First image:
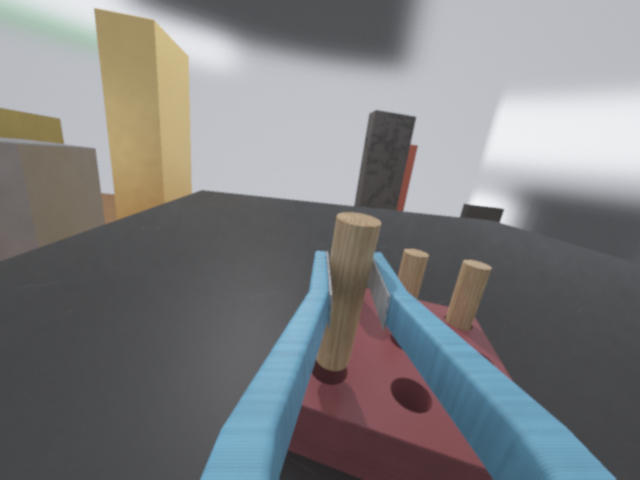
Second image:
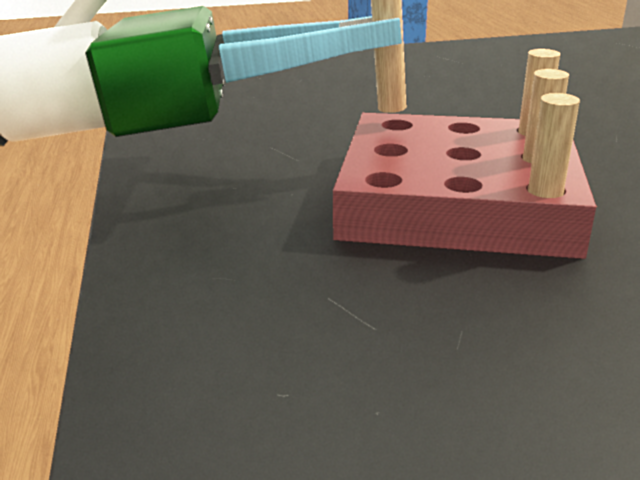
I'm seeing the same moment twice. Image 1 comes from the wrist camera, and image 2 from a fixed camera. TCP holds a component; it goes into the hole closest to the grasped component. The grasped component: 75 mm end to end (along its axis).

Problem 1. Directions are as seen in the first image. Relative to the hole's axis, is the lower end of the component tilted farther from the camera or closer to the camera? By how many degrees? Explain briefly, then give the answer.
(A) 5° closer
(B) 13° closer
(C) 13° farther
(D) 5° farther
Lower end at (332, 355)
50 mm back along its center line: (348, 271)
If it were straight, that would be at (347, 267)
The difference has a component of 3.7 px closer to the camera
At about 0.84 px/mm, that's 3.7 / 0.84 = 4.4 mm
Its top leans asin(4.4 / 50) = 5° that way, so its lower end points farther from the camera
Answer: D
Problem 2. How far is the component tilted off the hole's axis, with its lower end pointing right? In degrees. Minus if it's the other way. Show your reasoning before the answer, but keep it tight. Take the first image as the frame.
Lower end at (332, 355)
50 mm back along its center line: (348, 271)
If it were straight, that would be at (347, 267)
The difference has a component of 1.9 px right
At about 2.22 px/mm, that's 1.9 / 2.22 = 0.9 mm
Its top leans asin(0.9 / 50) = 1° that way, so its lower end points left
Answer: -1
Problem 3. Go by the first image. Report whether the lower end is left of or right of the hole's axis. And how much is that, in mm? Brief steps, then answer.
Lower end at (332, 355), hole at (329, 368)
Gap along the axis ≈ 12.0 mm
Pushed straight in, it lands at (329, 374)
Its miss has a component of 1.3 px right
Scale that way ≈ 1.87 px/mm
Offset = 1.3 / 1.87 = 0.7 mm
Answer: 0.7 mm right
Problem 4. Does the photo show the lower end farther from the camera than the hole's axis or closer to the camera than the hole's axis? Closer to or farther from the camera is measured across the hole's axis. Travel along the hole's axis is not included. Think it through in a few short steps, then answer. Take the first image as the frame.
The first image: lower end at (332, 355), hole at (329, 368)
The second image: lower end at (392, 107), hole at (397, 124)
Let g be the gap along the axis, d the offset away from the first image's camera, and s the offset to the right in the first image
s ≈ 0.7 mm
In the first image it looks 6.3 mm out along the axis: 0.73 g + 0.68 d = 6.3
In the second image it looks -3.5 mm across the axis (right is positive): 1.0 d + 0.02 s = -3.5
Solving: g = 11.9 mm, d = -3.5 mm
Answer: Closer
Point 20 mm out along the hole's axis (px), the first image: (334, 338)
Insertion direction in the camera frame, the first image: [-0.12, 0.95, 0.29]
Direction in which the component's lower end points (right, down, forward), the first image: [-0.13, 0.92, 0.37]
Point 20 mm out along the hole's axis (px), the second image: (398, 95)
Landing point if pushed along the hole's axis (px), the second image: (391, 125)
